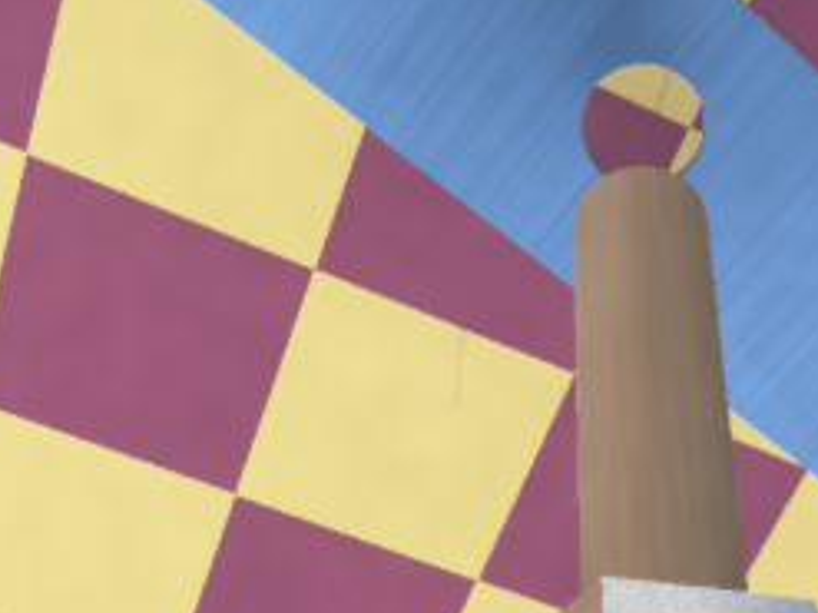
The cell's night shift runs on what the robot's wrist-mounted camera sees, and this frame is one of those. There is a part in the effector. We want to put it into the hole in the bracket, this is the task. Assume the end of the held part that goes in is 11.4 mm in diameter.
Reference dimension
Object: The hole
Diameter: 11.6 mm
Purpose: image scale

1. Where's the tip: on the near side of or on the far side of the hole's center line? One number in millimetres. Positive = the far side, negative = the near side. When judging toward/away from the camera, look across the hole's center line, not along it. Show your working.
Tip at (641, 226), hole at (643, 128)
Gap along the axis ≈ 19.2 mm
Pushed straight in, it lands at (633, 147)
Its miss has a component of 17.9 px to the far side
Scale that way ≈ 10.8 px/mm
Offset = 17.9 / 10.8 = 1.7 mm
Answer: 1.7
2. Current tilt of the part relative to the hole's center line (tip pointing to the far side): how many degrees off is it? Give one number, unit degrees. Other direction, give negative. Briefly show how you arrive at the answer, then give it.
If it were straight, the part would be seen about 22° from end-on
It's seen about 33° from end-on
Its rear end leans 33 - 22 = 11° to the far side, so its tip points to the near side
Answer: -11
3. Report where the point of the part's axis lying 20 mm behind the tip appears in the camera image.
(650, 375)
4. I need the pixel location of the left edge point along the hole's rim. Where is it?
(581, 135)
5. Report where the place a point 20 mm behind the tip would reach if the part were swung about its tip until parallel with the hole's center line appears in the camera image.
(650, 329)
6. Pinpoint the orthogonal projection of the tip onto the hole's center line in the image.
(651, 206)
